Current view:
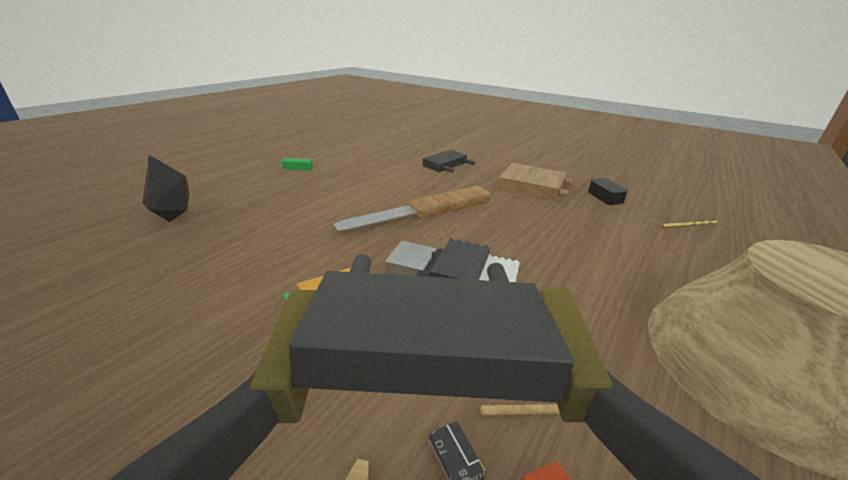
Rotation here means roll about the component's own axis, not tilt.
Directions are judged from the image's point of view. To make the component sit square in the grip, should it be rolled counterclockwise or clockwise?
Counterclockwise
